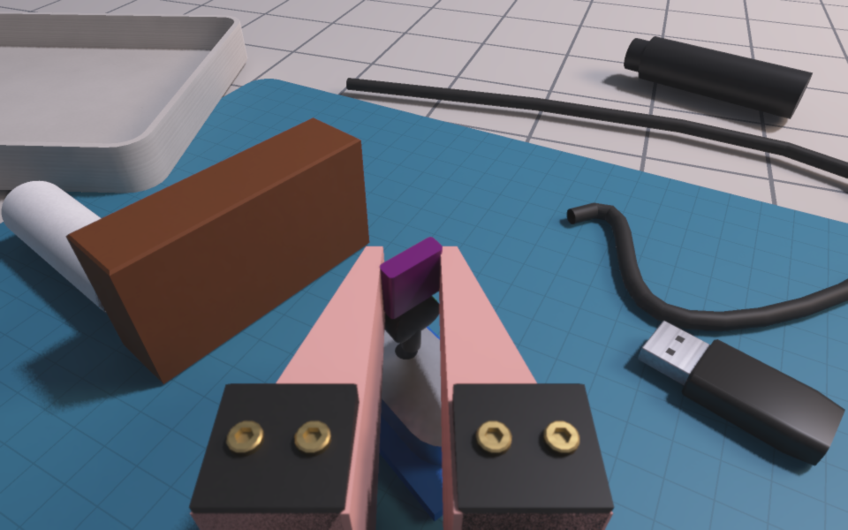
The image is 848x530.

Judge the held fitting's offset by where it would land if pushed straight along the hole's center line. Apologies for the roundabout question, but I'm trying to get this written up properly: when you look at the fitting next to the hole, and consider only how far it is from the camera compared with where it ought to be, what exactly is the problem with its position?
It's too far from the camera

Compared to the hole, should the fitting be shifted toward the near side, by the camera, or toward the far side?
Toward the near side, 1.4 mm.

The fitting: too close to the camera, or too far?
Too far

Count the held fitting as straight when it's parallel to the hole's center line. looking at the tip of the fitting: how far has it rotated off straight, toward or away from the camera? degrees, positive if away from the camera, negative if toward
+8°

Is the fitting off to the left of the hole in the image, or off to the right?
It's off to the right.
